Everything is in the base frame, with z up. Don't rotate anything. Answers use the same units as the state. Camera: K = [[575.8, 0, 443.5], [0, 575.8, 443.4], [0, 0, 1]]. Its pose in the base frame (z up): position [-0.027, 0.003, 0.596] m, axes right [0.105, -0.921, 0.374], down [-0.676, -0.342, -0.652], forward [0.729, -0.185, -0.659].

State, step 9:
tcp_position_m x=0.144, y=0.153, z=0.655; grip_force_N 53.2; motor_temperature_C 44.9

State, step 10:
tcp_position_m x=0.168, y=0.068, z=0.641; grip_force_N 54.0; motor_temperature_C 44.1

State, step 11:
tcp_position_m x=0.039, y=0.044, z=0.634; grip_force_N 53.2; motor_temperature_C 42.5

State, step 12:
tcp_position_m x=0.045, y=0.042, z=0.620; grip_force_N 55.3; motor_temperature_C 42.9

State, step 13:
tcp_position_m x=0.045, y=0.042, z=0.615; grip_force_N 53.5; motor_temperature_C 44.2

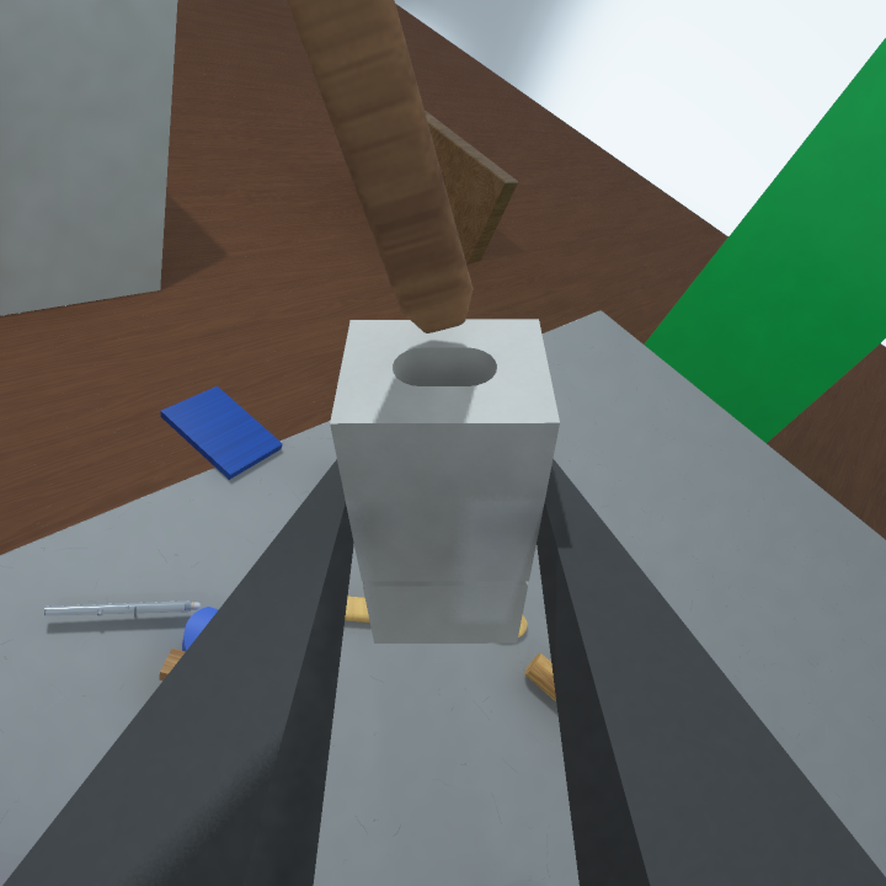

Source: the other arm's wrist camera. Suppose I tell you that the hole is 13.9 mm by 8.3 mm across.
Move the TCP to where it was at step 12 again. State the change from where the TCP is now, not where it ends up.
x=0.000, y=0.000, z=0.005

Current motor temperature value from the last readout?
44.2 C

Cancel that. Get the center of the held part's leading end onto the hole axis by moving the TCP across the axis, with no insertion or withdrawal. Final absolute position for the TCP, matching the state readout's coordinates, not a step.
x=0.039, y=0.041, z=0.615

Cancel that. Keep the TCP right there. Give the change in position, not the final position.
x=0.000, y=0.000, z=0.000
